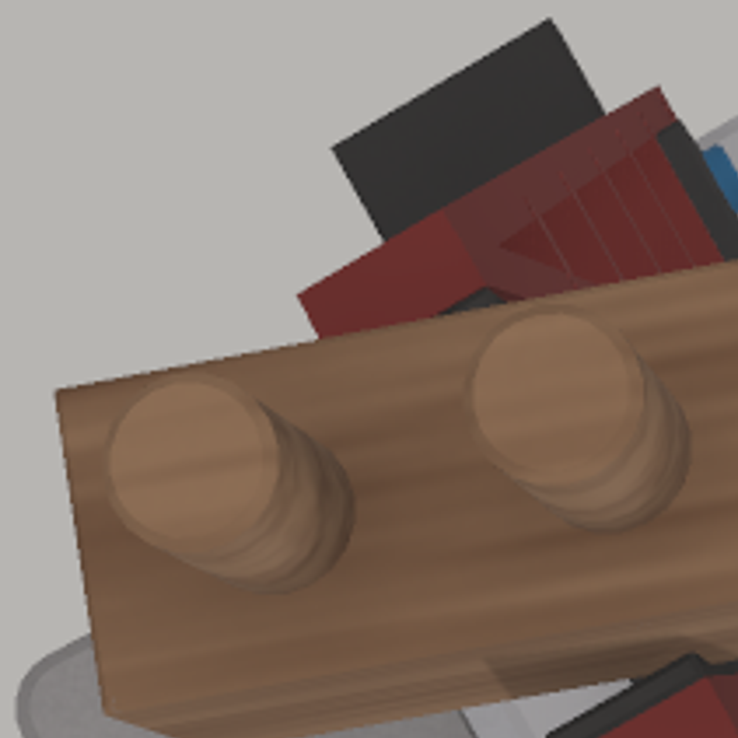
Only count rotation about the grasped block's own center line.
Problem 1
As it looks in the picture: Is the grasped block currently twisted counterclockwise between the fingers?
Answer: no

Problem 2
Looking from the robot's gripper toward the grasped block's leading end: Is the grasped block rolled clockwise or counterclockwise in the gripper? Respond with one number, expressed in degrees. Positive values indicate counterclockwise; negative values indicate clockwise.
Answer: 20

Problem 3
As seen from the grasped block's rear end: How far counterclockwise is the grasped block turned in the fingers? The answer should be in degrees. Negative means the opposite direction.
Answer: 20

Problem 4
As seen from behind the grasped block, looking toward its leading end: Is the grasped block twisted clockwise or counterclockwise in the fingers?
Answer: counterclockwise
